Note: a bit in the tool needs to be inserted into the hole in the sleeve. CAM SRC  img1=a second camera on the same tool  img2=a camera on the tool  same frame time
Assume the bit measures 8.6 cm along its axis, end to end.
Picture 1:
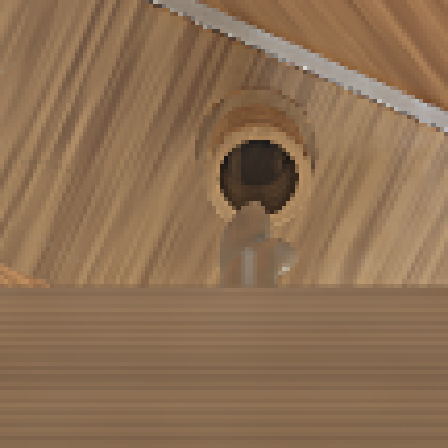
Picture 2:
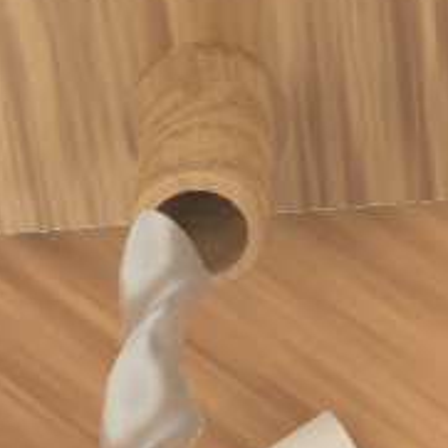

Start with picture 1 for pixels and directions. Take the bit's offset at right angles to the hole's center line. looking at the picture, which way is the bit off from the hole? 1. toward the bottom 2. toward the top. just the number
1
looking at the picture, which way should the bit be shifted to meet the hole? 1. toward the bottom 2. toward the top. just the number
2
